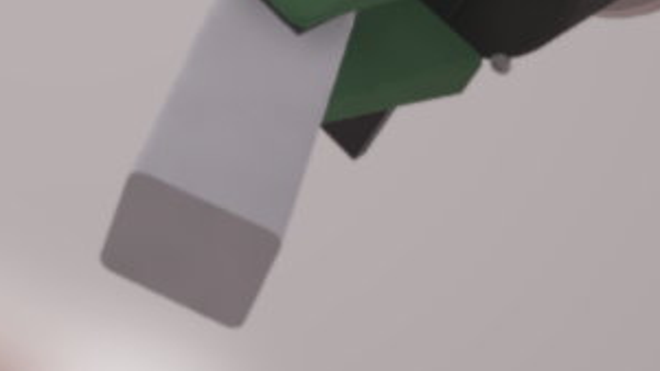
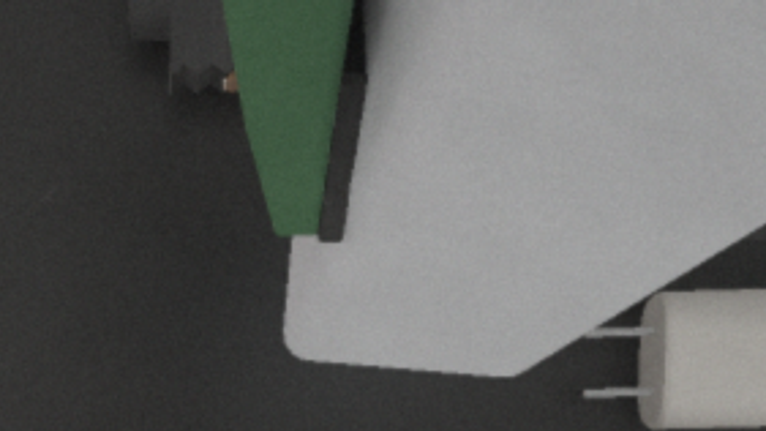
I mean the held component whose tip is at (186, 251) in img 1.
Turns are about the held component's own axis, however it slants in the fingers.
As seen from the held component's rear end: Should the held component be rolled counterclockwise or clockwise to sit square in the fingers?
Counterclockwise

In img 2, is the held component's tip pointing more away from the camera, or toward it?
Away

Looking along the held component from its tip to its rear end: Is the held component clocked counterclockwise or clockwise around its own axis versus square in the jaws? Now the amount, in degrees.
5° counterclockwise
